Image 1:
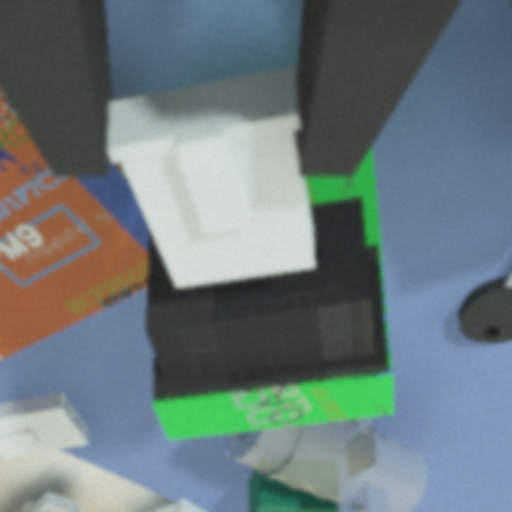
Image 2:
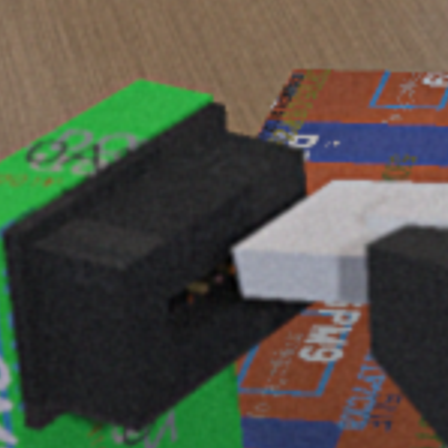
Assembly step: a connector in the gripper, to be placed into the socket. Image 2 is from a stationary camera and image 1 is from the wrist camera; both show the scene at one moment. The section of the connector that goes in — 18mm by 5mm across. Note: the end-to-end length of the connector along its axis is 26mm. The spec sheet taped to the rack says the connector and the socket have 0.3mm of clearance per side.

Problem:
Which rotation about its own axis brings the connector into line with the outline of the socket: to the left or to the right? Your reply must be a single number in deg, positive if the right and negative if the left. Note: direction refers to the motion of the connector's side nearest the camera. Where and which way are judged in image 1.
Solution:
+1

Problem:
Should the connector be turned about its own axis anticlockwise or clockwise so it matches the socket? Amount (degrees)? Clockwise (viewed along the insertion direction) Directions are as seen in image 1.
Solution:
anticlockwise, 1 degree

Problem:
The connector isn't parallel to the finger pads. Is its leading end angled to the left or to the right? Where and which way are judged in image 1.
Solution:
right

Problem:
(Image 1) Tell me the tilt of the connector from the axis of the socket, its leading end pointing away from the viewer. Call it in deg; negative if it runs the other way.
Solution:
+10

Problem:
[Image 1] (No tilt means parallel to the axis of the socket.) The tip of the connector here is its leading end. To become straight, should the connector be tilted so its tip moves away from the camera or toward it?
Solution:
It should be tilted so its tip moves toward the camera.

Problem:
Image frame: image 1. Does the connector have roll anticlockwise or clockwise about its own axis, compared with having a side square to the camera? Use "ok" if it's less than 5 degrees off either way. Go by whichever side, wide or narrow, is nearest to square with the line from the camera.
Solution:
clockwise

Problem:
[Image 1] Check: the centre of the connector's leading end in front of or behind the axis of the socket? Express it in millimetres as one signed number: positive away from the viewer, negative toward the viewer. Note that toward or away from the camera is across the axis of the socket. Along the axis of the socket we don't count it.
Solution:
-7.7

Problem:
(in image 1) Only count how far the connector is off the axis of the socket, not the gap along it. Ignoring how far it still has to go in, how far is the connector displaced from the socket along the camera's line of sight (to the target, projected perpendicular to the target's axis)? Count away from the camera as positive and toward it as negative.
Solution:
-7.7 mm
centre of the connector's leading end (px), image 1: (244, 261)
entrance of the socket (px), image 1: (254, 263)
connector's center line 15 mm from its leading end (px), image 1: (221, 184)
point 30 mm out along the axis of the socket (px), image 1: (211, 65)
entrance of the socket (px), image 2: (223, 287)
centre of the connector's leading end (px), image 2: (287, 236)
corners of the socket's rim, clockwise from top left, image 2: (167, 300), (273, 227), (277, 274), (172, 349)
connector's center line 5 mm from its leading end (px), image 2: (327, 238)
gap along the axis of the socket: 8.7 mm
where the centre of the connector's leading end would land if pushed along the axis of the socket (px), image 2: (218, 219)
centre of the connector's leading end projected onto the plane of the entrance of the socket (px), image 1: (254, 307)

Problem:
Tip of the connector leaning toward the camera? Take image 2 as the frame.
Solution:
No

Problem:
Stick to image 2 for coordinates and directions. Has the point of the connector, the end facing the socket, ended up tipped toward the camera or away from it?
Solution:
Away from it
